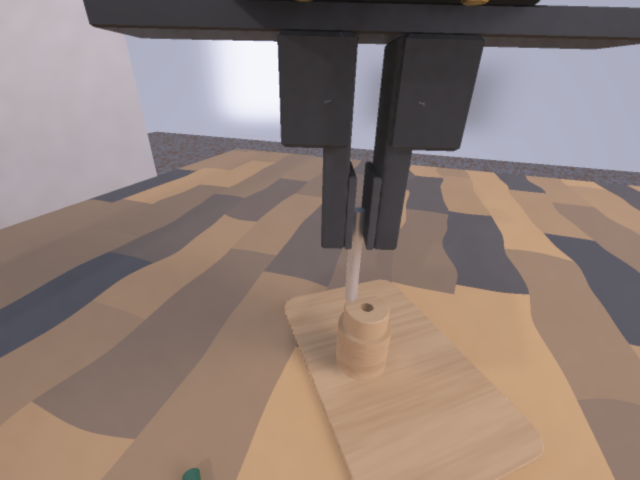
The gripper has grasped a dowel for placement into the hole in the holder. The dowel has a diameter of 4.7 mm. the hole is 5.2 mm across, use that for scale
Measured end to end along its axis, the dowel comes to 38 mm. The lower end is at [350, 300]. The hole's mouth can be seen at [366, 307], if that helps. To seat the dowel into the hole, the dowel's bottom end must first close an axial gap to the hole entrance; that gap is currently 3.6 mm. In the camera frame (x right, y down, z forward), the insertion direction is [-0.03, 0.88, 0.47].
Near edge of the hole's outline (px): [366, 311]
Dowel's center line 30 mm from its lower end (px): [356, 231]
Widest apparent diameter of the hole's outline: 13 px
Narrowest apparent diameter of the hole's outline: 8 px
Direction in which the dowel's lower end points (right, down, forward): [-0.02, 0.88, 0.47]
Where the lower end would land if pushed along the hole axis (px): [349, 307]
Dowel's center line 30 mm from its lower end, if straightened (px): [356, 231]
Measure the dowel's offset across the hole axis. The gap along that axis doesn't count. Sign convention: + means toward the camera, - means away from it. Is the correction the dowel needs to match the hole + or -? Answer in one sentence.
The correction is -.
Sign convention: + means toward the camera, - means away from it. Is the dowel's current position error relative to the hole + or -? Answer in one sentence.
The error is +.
